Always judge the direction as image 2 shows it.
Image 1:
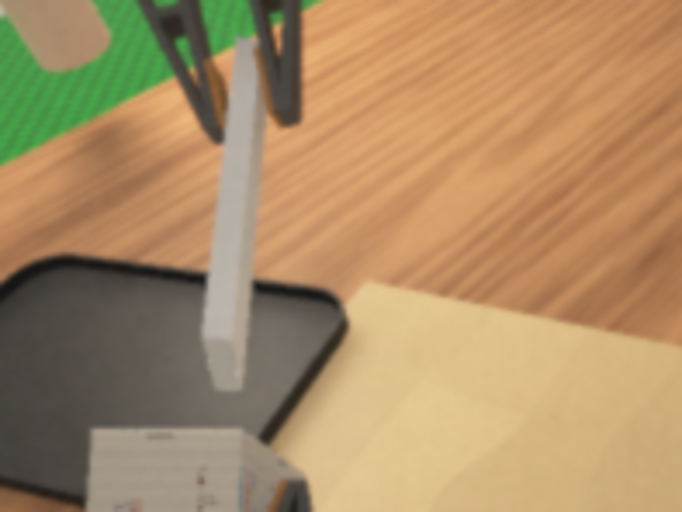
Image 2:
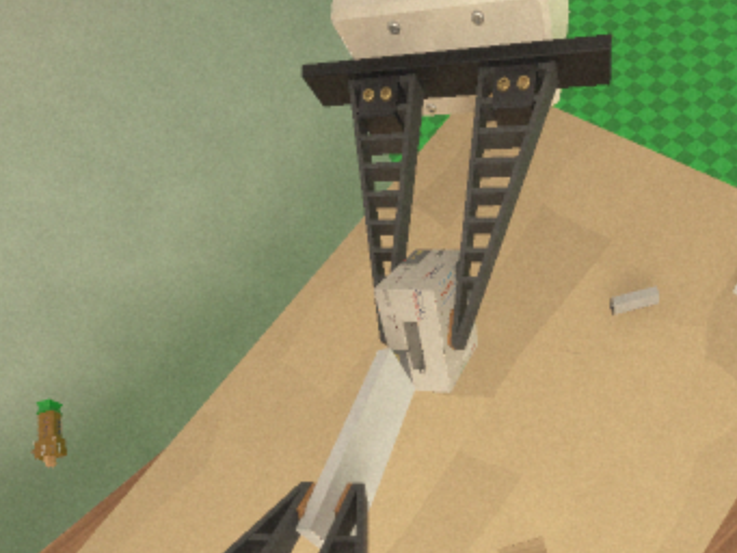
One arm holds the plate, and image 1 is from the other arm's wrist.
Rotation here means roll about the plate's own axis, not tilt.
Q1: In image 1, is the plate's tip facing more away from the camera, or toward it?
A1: toward

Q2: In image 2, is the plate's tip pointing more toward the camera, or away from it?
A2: away

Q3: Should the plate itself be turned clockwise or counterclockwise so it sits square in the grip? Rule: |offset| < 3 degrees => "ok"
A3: clockwise

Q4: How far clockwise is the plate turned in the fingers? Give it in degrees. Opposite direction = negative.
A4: -19
